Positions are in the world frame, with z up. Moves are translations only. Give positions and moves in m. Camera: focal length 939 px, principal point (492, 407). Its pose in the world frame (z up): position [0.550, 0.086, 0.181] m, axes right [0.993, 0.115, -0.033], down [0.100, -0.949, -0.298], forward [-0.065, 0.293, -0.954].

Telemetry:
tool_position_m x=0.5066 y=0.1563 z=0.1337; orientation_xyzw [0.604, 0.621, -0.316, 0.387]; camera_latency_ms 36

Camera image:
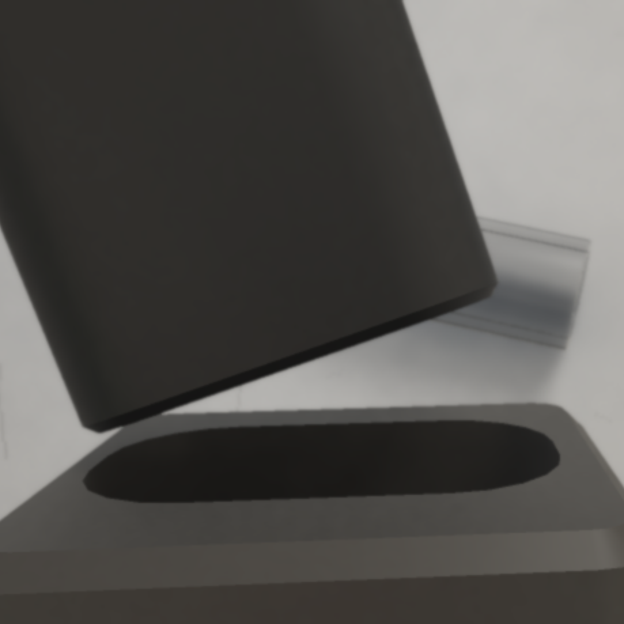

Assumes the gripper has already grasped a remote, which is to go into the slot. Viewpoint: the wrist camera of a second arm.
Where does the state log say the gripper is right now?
x=0.5066 y=0.1563 z=0.1337

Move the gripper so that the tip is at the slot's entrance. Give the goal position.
x=0.5103 y=0.1487 z=0.1344
